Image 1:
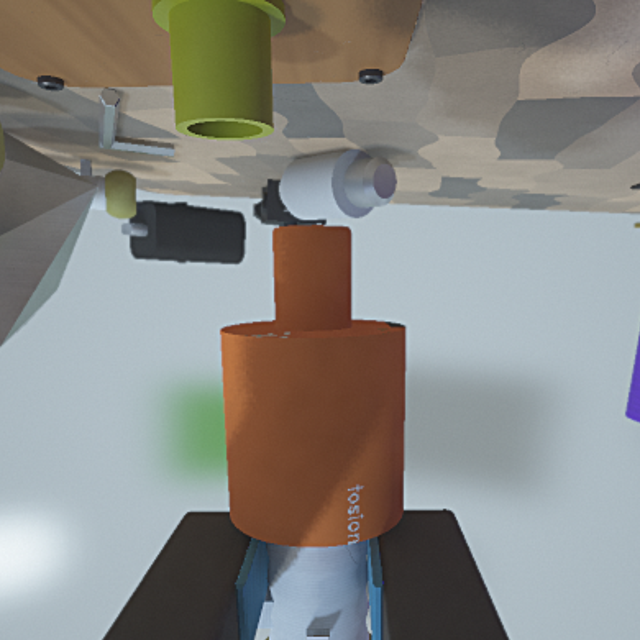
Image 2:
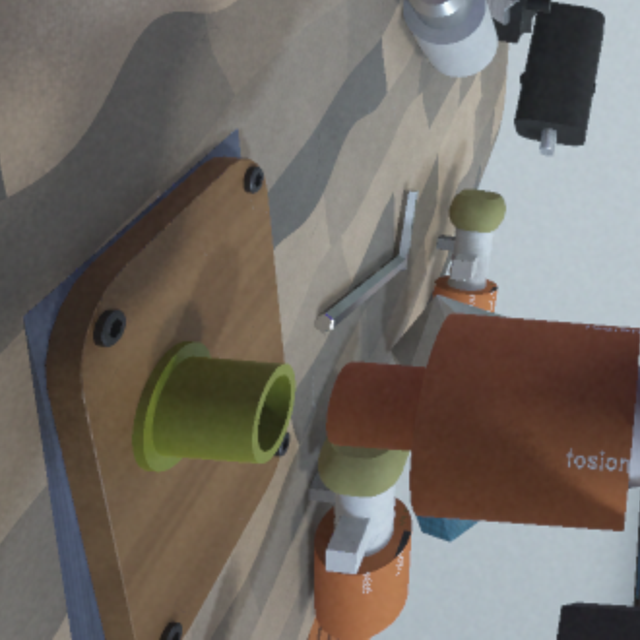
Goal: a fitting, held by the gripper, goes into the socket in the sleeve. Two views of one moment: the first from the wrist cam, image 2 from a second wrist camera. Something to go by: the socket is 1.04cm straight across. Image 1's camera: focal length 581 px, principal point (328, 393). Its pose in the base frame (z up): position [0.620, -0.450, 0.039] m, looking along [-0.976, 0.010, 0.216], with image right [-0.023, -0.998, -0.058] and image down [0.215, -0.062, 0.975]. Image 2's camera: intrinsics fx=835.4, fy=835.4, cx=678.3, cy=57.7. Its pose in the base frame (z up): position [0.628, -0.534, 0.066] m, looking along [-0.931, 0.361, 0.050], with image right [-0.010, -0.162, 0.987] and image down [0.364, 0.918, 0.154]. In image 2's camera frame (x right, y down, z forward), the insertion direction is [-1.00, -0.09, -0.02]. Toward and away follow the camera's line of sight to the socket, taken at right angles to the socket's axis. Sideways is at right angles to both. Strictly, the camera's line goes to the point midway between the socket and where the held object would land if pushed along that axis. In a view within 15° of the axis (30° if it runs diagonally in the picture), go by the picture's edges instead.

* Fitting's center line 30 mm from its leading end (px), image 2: (569, 420)
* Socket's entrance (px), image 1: (225, 130)
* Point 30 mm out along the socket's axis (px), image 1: (235, 343)
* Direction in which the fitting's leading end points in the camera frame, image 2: [-1.00, -0.09, -0.02]

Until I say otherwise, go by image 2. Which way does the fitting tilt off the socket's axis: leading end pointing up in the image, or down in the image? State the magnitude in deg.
0°
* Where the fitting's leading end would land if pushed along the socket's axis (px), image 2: (234, 393)

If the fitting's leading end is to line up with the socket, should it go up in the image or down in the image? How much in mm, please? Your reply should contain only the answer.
Down, 2.0 mm

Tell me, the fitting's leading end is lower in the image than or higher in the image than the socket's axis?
Higher
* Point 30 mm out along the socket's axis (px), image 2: (479, 428)
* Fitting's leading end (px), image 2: (341, 402)
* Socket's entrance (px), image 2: (275, 412)
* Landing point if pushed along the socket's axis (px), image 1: (309, 110)

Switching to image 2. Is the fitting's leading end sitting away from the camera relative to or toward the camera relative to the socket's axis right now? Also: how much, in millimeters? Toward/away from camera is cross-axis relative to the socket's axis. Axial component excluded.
Toward, 15.3 mm

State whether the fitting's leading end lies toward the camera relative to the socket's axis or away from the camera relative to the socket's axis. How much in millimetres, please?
Toward, 15.3 mm
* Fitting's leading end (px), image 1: (311, 227)
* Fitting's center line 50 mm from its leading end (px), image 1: (318, 580)
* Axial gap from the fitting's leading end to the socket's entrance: 13.9 mm

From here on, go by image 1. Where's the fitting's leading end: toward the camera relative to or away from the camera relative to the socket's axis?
Toward

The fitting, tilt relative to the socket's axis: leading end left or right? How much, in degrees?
0°
